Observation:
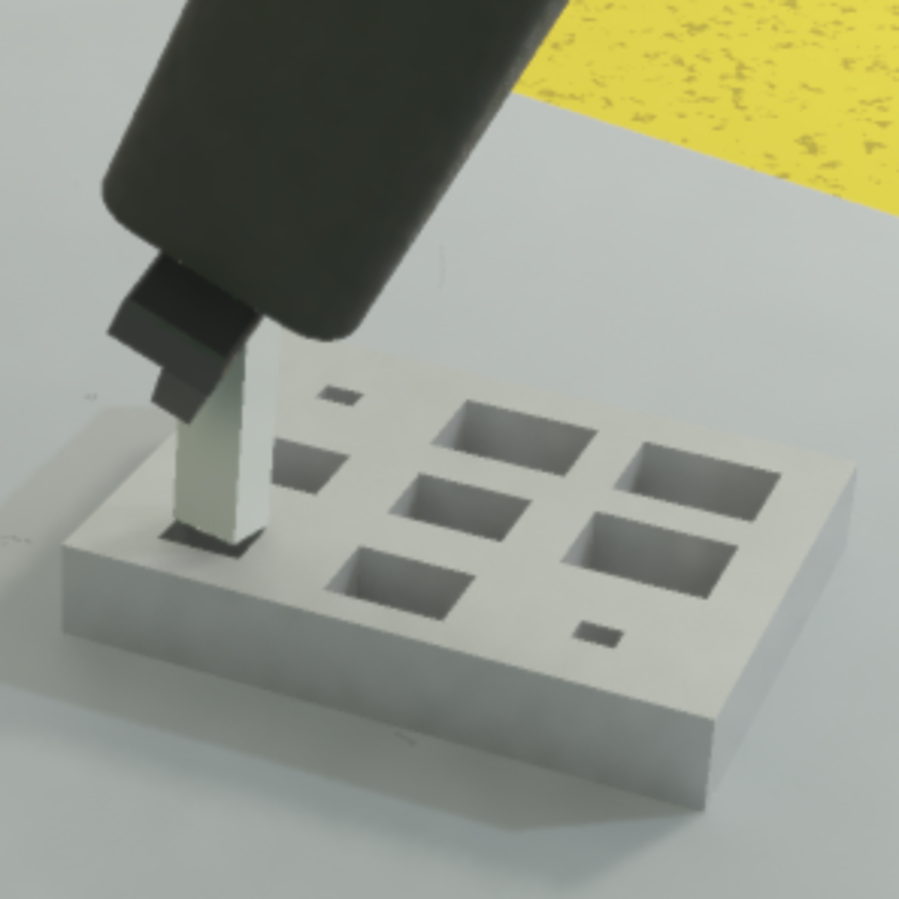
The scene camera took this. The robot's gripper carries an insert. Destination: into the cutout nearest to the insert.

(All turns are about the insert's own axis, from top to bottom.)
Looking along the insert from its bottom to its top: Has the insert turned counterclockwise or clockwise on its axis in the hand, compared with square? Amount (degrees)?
Counterclockwise, 14 deg
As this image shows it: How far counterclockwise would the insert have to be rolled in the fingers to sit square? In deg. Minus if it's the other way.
14
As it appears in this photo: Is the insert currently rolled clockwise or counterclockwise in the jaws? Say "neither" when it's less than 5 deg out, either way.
Clockwise
